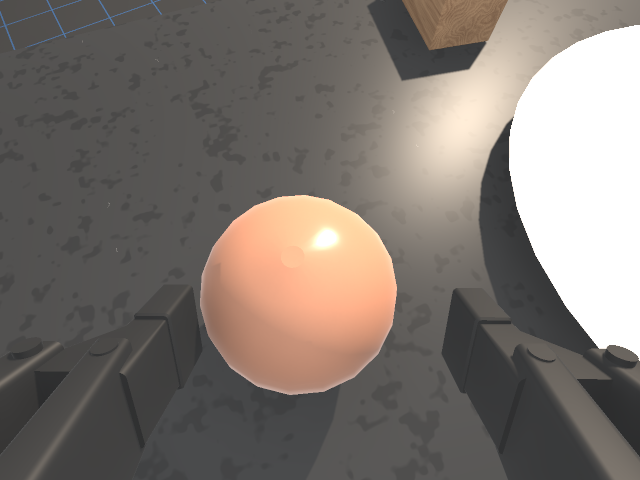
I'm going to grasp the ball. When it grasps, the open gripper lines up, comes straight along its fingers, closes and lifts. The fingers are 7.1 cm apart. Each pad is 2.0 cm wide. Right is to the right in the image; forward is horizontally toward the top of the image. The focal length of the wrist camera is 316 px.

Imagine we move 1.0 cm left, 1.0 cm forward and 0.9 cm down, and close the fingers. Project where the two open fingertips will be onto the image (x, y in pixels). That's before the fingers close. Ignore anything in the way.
(182, 294) and (400, 296)

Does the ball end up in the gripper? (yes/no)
yes

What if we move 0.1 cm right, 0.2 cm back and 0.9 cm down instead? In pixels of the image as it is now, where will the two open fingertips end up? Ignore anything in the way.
(213, 330) and (440, 333)

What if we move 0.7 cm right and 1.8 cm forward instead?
(230, 260) and (459, 262)
